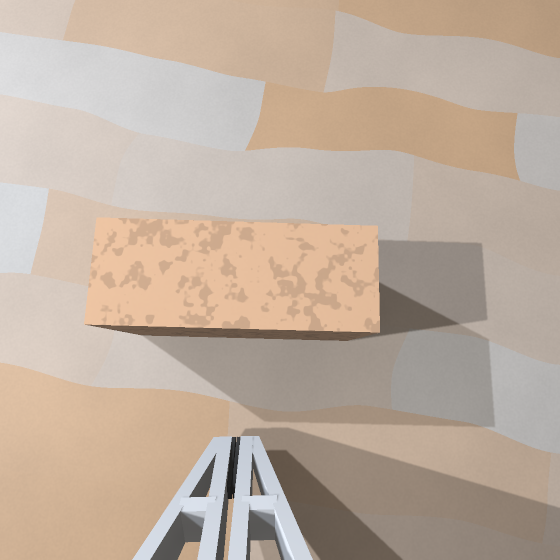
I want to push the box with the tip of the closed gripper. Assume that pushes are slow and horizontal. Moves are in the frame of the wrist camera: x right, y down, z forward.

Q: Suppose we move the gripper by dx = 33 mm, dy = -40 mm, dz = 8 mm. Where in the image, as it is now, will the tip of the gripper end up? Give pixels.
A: (353, 292)

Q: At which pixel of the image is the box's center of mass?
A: (241, 288)

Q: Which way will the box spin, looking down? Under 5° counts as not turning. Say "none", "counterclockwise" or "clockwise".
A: counterclockwise

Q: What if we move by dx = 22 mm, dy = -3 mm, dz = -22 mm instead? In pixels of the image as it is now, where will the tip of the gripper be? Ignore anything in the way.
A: (329, 467)

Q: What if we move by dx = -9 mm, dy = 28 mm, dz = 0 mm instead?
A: (203, 549)
